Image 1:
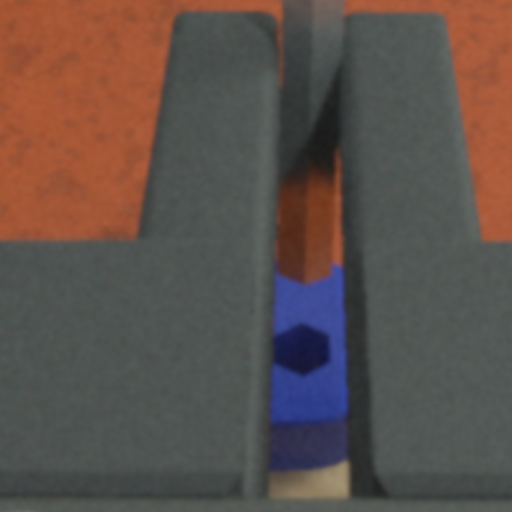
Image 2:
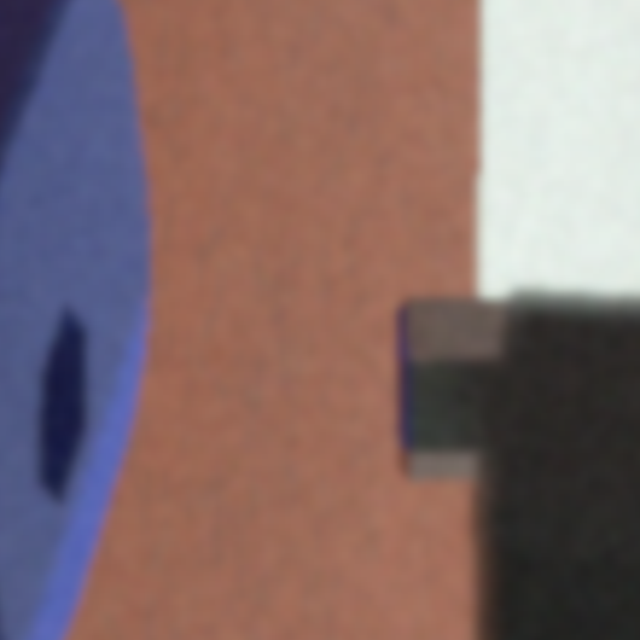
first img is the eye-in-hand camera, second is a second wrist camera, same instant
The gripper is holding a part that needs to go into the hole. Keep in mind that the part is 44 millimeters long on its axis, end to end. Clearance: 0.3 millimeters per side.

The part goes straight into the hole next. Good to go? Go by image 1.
No. Tilt the part's tail end 9° to the near side, pivoting on its tip. Roll it 3° counterclockwise, as seen from its tail end. Shift the part 2.5 mm to the near side. Then guide it straight in.
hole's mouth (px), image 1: (301, 349)
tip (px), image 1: (304, 267)
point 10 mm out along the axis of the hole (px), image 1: (301, 296)
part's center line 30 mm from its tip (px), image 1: (311, 44)
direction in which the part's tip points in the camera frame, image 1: [-0.02, 0.87, 0.48]
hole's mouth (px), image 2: (63, 405)
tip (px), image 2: (396, 390)
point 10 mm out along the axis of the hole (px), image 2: (328, 423)
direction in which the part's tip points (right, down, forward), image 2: [-0.98, 0.01, -0.19]
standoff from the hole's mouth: 12.2 mm
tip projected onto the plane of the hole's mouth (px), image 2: (80, 368)
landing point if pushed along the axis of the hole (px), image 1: (304, 332)
